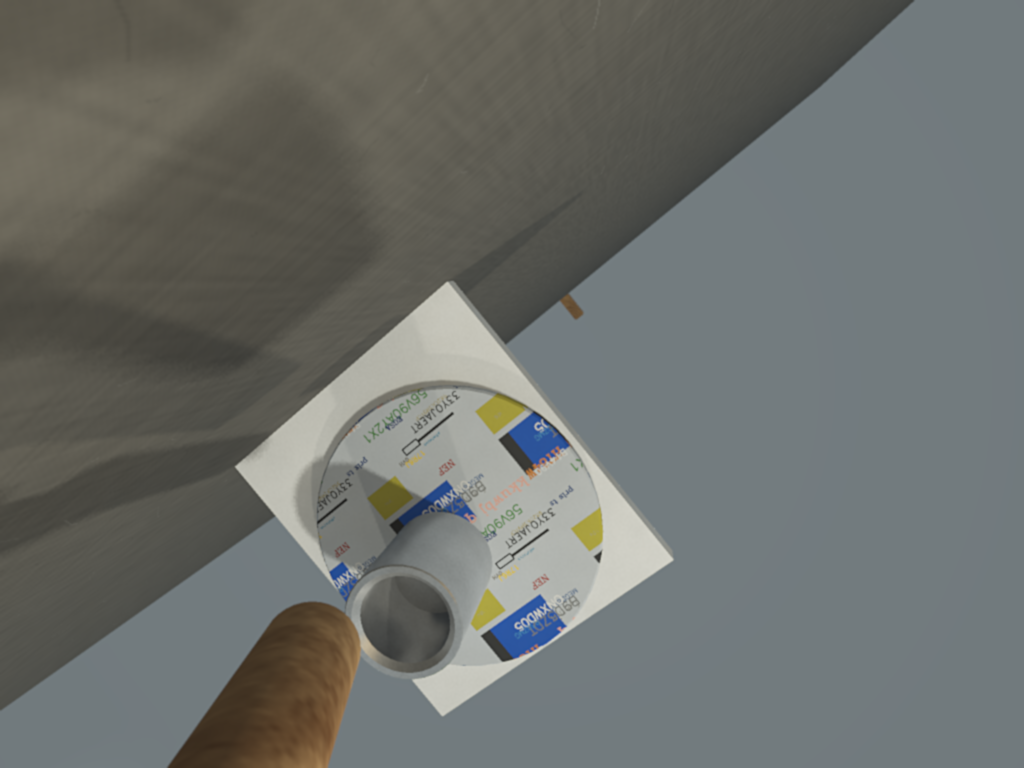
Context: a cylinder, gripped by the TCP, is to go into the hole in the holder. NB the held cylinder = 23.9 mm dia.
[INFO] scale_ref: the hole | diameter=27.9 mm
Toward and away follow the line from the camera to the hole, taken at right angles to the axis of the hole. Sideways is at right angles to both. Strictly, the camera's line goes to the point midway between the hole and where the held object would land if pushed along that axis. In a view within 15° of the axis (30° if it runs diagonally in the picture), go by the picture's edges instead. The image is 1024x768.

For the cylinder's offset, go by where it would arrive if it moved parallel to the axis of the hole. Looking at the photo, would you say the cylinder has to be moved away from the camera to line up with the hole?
Yes

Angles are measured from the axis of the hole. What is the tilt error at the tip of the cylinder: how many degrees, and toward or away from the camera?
17° away from the camera

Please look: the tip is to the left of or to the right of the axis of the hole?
Left

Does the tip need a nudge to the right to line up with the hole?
Yes

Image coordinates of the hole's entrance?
x=402, y=623

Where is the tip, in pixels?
x=310, y=650

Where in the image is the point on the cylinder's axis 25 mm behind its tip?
x=288, y=696

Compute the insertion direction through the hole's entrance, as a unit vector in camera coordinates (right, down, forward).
[0.16, -0.17, 0.97]

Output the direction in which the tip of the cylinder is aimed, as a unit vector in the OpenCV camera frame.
[-0.10, 0.00, 1.00]

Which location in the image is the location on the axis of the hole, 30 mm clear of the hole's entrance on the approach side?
x=365, y=682

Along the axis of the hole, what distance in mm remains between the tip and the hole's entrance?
37 mm

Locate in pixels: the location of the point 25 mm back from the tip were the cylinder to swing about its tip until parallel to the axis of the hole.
x=257, y=714

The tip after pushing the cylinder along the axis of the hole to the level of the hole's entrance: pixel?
x=366, y=583

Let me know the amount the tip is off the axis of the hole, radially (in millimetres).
16
